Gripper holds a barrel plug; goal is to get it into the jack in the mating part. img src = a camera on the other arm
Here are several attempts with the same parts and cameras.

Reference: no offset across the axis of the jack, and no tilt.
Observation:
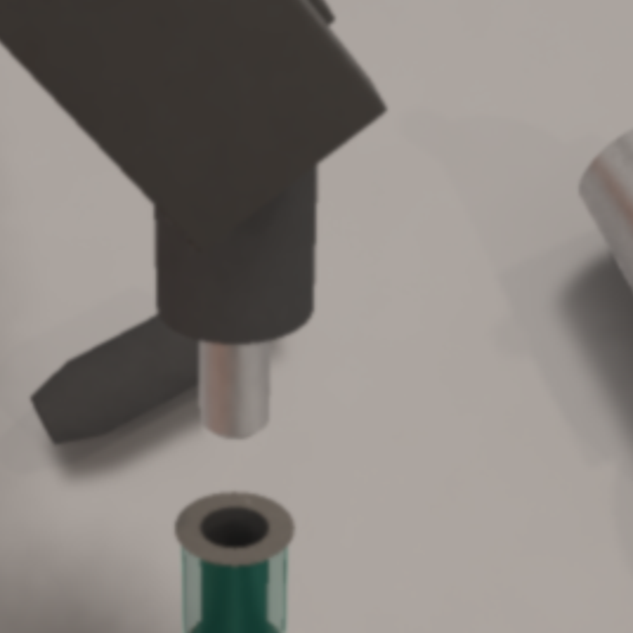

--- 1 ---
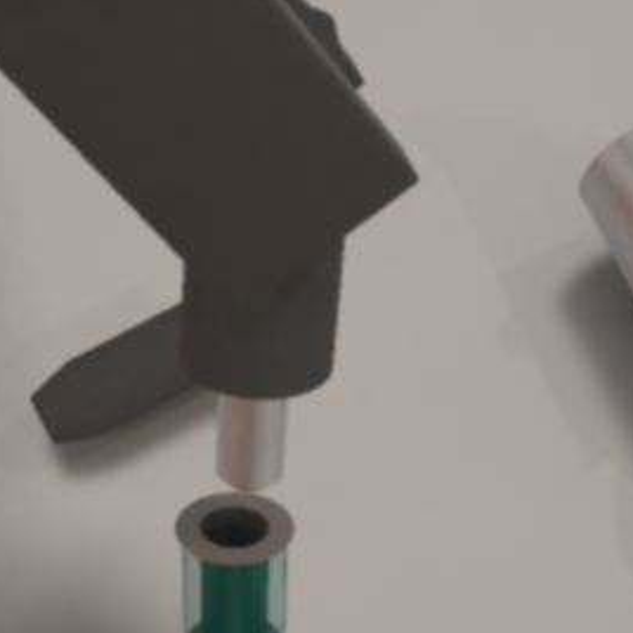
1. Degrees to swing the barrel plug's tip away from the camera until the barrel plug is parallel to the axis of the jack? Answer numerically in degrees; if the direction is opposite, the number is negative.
1

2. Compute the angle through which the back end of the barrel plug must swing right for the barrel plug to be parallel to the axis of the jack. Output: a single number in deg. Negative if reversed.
-3

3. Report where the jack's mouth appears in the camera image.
[234, 527]

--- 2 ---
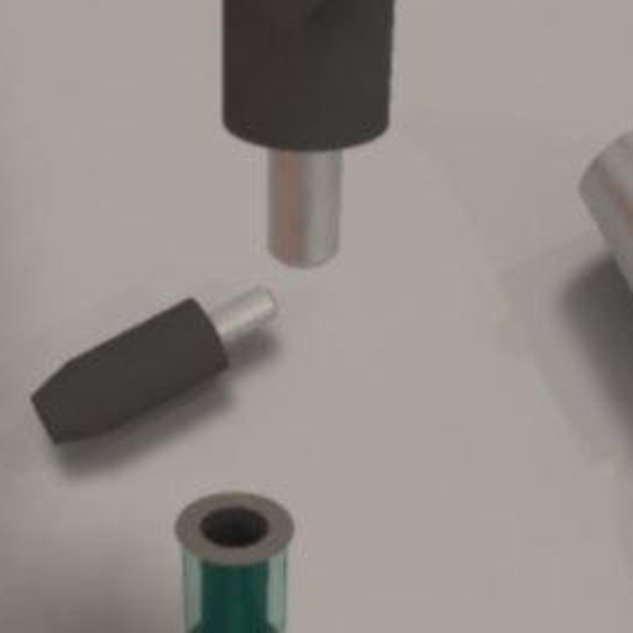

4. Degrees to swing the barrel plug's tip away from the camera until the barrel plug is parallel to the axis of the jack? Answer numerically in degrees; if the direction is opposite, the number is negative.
1

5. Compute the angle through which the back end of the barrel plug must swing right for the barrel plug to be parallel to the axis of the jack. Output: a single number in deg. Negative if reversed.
0

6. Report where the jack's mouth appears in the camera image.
[234, 527]

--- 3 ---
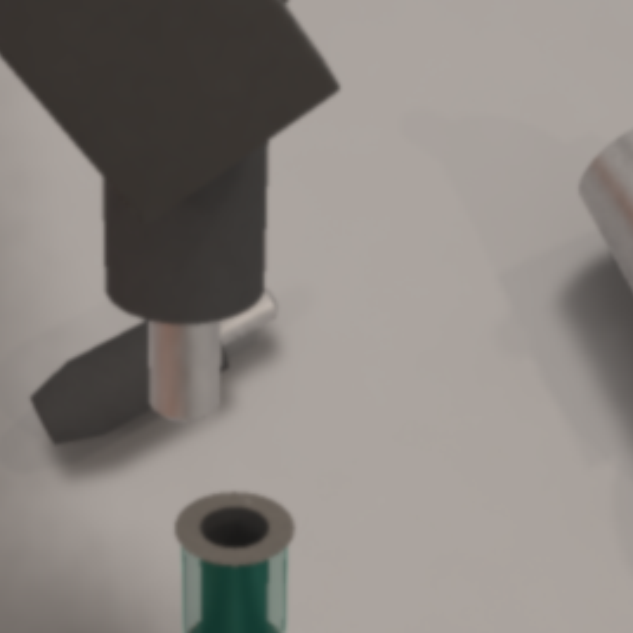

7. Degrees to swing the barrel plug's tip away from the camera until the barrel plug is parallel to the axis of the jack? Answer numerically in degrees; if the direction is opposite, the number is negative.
0

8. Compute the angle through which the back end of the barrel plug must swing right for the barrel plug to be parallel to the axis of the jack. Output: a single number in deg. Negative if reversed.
-1

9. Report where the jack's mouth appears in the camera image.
[234, 527]

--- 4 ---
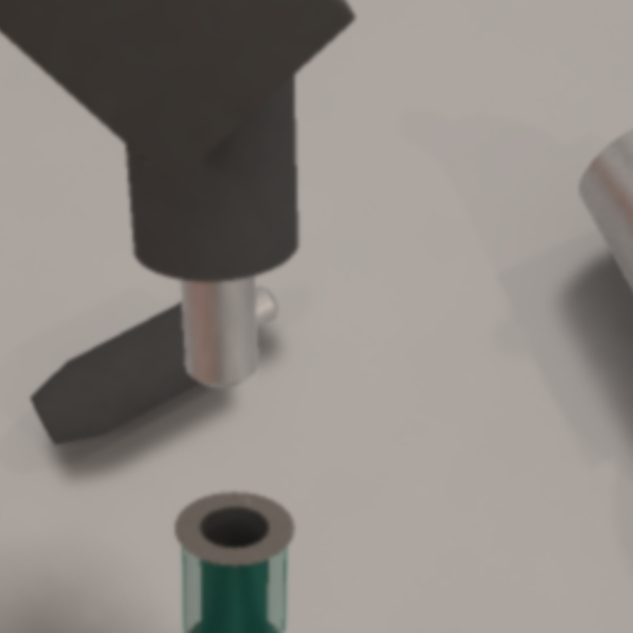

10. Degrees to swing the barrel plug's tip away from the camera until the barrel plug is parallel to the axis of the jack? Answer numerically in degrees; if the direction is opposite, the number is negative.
1

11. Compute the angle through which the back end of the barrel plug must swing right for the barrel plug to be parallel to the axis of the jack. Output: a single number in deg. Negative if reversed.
2

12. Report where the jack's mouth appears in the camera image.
[234, 527]

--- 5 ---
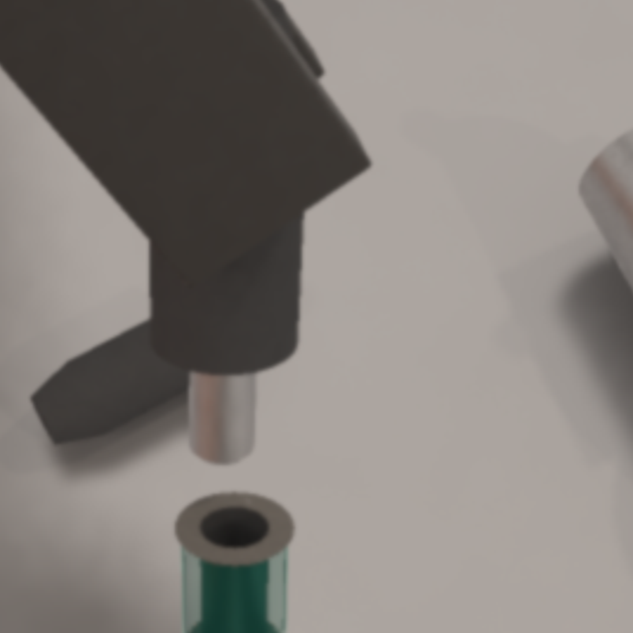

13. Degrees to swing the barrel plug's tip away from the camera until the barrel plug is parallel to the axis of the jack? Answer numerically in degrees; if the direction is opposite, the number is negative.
1

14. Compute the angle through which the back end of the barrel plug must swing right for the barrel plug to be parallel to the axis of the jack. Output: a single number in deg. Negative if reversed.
-1

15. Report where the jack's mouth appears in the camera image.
[234, 527]

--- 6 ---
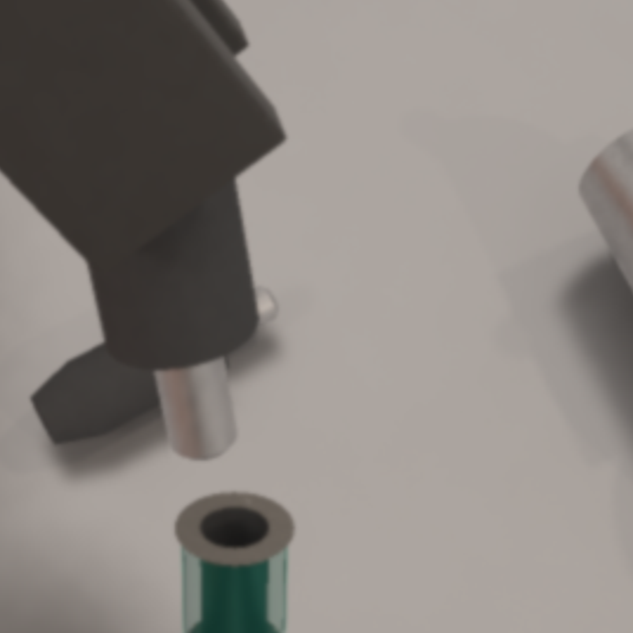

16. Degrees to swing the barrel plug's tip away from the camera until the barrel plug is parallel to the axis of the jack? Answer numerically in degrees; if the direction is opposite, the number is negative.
0

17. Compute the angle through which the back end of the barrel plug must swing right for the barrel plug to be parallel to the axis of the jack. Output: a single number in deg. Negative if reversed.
9

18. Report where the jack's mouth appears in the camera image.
[234, 527]

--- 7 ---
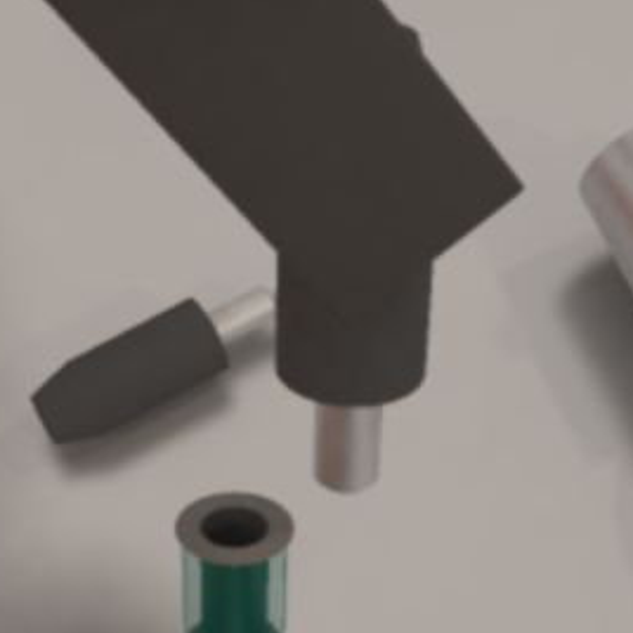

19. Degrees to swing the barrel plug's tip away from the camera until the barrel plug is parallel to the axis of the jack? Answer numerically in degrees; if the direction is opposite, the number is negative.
0

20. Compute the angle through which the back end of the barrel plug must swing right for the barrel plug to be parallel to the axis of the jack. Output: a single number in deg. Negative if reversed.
0

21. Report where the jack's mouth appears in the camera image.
[234, 527]
